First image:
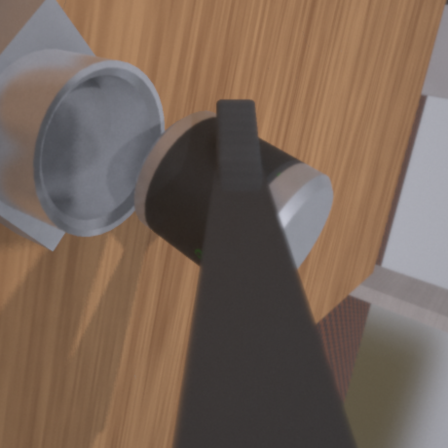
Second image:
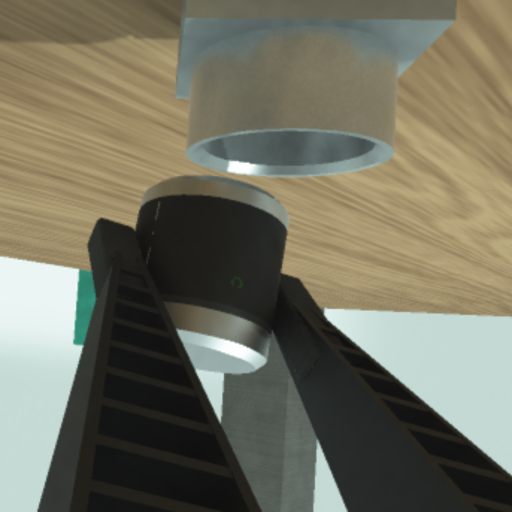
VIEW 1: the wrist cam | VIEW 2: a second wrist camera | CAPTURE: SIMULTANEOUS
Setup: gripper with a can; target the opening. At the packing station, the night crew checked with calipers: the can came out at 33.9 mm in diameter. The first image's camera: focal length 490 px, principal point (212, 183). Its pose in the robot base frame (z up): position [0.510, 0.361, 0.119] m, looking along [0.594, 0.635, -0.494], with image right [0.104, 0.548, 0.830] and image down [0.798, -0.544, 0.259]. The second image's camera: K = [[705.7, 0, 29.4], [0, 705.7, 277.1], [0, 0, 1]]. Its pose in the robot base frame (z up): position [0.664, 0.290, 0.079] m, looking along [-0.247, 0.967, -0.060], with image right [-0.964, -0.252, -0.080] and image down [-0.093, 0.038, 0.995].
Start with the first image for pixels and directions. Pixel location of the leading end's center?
(177, 167)

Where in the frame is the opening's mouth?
(108, 151)

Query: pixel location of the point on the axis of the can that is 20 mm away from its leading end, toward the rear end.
(236, 205)

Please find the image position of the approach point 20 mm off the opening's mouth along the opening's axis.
(173, 171)

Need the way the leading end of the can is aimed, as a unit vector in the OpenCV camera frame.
[-0.75, -0.48, 0.45]

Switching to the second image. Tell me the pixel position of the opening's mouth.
(285, 155)

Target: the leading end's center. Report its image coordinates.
(215, 203)

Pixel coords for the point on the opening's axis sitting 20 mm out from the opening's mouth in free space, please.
(279, 244)

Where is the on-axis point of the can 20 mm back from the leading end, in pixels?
(199, 282)

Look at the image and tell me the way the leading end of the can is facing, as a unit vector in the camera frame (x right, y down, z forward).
[0.24, -0.94, 0.24]

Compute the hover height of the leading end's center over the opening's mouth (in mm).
10.0 mm

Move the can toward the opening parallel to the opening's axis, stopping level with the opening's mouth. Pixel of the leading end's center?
(217, 161)

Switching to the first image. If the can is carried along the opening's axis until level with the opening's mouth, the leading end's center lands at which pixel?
(148, 158)

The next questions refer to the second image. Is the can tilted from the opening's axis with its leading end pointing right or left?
right

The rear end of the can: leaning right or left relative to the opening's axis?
left

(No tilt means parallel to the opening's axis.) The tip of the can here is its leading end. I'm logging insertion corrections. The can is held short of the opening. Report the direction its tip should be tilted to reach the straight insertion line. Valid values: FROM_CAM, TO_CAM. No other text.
TO_CAM

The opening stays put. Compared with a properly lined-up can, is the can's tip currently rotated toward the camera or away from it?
The tip is rotated 13° away from the camera.

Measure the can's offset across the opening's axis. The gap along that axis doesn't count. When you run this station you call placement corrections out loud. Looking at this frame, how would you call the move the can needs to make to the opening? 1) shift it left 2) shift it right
2

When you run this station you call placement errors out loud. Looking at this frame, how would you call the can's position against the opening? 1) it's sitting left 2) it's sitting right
1

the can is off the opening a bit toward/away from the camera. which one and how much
away, 5.6 mm

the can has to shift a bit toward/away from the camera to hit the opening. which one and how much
toward, 5.6 mm
